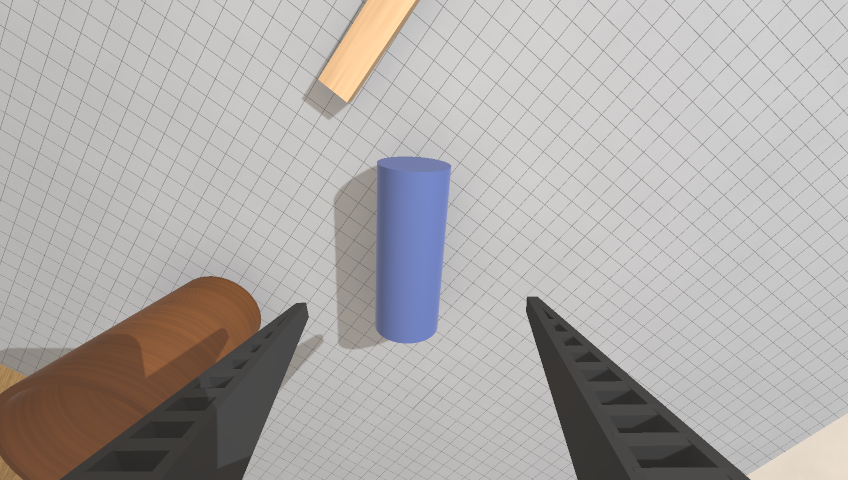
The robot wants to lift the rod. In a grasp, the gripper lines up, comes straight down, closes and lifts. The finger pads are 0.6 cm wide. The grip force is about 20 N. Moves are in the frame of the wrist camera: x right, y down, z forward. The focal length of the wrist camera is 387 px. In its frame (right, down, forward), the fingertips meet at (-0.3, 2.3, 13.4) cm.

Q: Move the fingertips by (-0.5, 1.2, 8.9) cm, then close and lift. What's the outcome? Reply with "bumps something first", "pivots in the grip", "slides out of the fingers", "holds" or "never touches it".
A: holds

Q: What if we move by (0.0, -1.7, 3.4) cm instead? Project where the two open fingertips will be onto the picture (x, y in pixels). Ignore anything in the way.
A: (330, 256) and (505, 250)

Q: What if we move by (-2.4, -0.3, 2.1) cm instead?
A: (264, 292) and (451, 287)

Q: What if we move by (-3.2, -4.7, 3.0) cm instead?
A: (253, 187) and (430, 179)

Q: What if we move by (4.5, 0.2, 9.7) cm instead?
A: (430, 283) and (559, 280)

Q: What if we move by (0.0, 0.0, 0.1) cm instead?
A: (308, 309) and (525, 303)

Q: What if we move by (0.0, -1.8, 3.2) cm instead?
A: (329, 254) and (506, 248)

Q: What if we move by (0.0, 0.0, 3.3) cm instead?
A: (330, 296) and (505, 291)

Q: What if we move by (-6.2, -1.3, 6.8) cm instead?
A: (228, 262) and (371, 257)
